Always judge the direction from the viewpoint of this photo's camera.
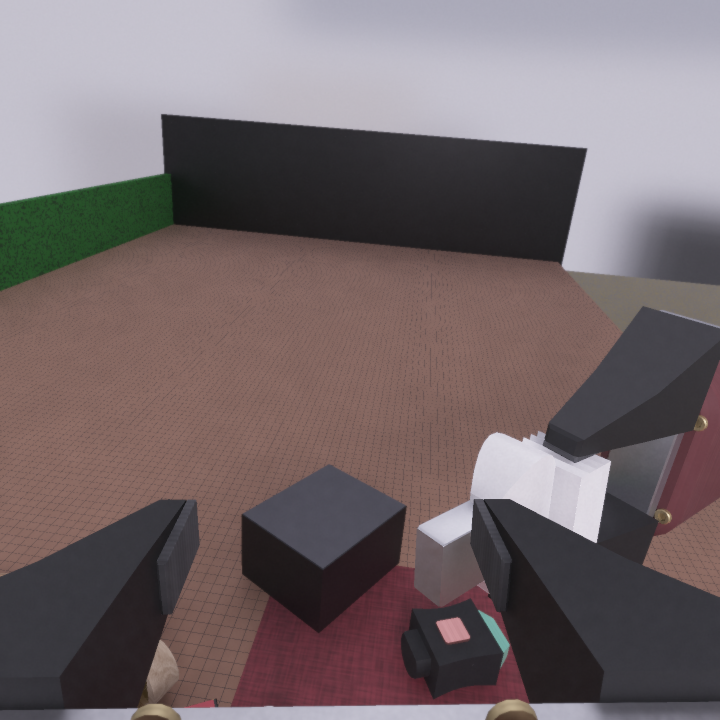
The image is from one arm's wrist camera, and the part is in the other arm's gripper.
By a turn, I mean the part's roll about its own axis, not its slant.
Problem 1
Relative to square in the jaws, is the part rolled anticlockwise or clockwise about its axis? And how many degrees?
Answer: 5 degrees anticlockwise
